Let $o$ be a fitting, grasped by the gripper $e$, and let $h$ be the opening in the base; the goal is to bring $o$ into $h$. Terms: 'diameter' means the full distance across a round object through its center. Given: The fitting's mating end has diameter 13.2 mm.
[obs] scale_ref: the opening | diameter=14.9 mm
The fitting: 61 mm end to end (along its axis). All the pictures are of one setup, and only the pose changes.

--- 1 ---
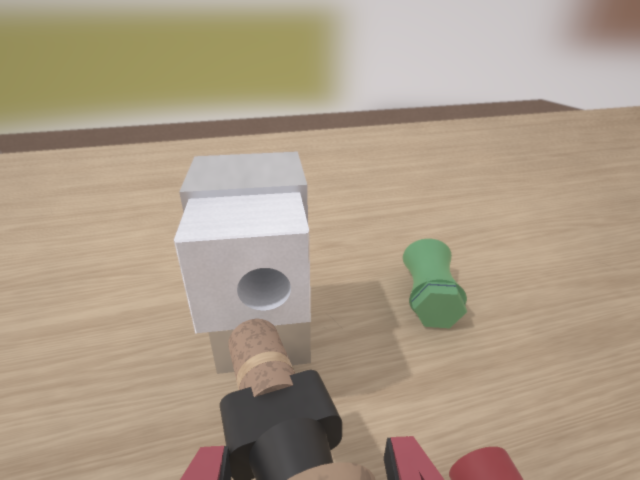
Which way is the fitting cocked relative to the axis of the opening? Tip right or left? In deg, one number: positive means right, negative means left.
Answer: -12
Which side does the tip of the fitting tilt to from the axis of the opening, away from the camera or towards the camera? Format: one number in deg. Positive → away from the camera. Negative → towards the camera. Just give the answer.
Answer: 6
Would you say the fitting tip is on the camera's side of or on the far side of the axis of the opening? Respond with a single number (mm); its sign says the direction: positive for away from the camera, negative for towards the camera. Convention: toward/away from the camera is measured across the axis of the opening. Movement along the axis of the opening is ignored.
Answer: 9

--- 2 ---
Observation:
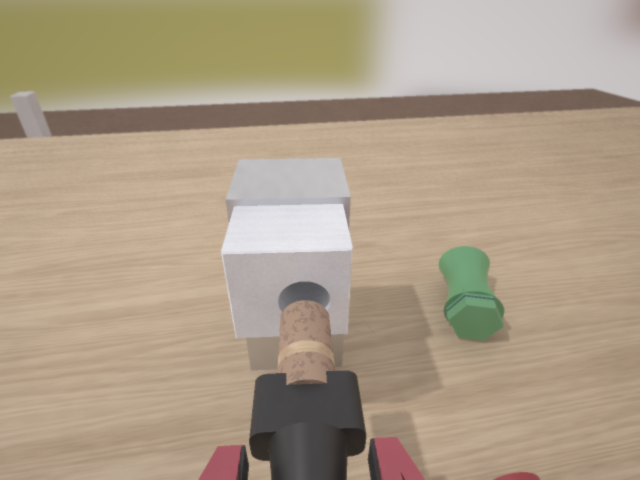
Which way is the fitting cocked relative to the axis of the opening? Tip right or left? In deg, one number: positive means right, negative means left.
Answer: 0
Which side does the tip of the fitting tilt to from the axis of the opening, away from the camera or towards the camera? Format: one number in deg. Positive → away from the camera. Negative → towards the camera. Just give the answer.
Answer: 0
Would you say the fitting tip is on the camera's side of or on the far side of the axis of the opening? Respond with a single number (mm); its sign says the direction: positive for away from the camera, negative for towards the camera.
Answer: 0
